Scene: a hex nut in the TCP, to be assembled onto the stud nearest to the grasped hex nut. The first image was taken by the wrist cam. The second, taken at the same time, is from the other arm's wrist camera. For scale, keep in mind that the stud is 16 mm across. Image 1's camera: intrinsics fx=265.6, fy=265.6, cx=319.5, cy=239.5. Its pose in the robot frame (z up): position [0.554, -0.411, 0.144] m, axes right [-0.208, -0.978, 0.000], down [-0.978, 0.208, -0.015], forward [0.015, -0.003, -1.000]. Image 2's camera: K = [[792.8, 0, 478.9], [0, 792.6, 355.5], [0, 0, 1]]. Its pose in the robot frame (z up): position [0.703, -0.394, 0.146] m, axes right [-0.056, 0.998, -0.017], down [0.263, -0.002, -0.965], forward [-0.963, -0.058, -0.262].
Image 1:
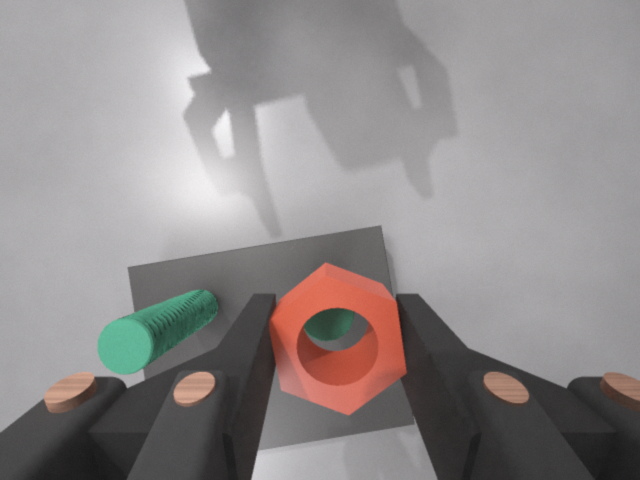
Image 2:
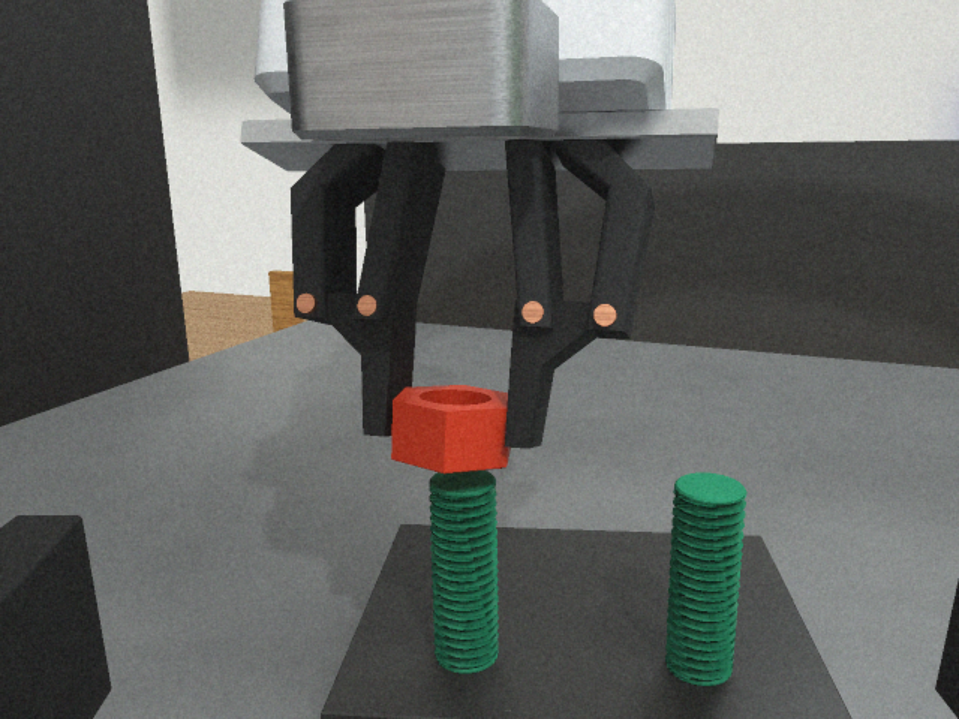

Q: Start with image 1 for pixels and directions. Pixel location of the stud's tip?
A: (326, 313)

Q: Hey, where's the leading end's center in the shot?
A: (335, 319)

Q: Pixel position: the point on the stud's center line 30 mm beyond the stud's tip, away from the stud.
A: (330, 362)

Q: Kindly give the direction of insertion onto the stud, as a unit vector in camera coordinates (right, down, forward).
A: [0.00, 0.01, 1.00]

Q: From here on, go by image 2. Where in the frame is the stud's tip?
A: (462, 479)

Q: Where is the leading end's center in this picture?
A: (453, 455)

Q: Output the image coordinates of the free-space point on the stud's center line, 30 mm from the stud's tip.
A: (459, 353)

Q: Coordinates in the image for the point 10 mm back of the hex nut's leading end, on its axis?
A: (454, 412)

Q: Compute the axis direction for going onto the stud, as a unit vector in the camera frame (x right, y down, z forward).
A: [0.02, 0.96, 0.26]

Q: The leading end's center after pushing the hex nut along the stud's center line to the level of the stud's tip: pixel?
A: (453, 478)

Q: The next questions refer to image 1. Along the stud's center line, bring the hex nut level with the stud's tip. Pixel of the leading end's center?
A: (334, 313)

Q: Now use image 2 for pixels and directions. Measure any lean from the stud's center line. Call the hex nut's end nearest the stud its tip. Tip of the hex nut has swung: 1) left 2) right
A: 1

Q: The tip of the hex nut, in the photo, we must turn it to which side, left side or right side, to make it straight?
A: right

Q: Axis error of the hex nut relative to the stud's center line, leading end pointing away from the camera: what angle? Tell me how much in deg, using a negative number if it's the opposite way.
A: -6

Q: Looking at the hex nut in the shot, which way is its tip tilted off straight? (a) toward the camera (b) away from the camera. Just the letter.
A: a
